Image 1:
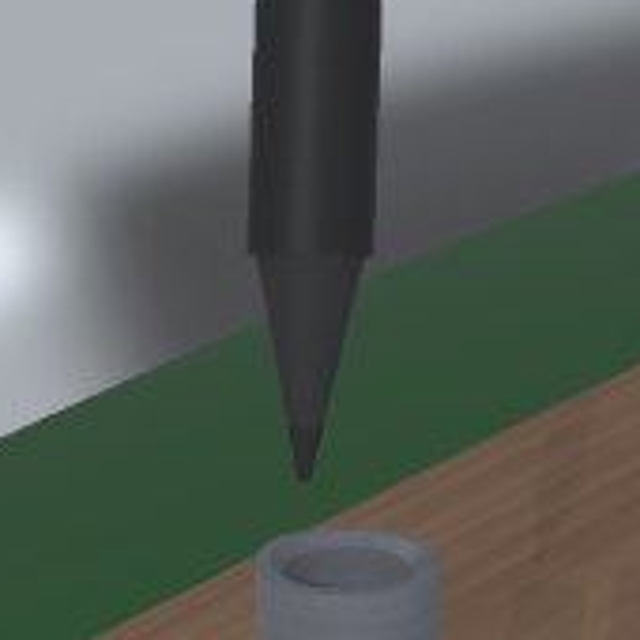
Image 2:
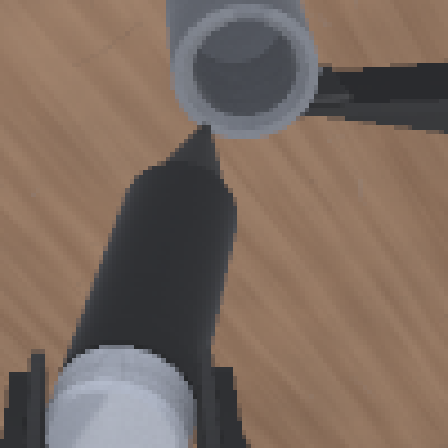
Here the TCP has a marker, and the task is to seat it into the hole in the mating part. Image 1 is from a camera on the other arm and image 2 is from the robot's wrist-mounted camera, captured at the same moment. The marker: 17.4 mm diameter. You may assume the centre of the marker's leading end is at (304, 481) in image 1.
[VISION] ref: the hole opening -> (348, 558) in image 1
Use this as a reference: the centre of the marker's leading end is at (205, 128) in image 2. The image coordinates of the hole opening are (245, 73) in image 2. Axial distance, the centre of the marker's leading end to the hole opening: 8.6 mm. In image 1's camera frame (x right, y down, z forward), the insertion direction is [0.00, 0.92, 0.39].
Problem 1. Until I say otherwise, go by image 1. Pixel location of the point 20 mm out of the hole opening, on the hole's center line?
(348, 416)
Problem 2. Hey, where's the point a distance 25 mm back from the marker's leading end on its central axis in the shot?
(309, 300)
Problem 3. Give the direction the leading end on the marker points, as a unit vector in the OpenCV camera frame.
[-0.03, 0.98, 0.22]
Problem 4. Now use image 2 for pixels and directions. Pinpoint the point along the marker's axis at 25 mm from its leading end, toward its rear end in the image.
(185, 195)
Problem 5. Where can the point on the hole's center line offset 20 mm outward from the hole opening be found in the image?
(256, 124)
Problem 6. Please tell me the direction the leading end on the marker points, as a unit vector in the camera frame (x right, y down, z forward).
[0.15, -0.47, 0.87]
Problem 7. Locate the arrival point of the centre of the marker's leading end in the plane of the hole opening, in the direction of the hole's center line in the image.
(202, 106)
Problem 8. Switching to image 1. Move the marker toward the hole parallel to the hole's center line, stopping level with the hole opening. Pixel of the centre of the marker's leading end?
(304, 539)
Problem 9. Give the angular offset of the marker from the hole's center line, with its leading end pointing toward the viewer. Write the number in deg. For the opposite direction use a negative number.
+10
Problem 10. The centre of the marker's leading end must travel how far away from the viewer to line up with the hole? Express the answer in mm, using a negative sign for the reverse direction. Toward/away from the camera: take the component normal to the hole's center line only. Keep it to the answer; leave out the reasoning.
-7.5
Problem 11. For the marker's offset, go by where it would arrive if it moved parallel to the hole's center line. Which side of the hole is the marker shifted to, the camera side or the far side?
The far side, 7.5 mm.
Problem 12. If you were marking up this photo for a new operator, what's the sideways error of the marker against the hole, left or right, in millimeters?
Left, 6.0 mm
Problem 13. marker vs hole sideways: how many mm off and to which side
6.0 mm, left
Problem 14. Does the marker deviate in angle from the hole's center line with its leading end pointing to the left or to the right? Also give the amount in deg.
2 deg left
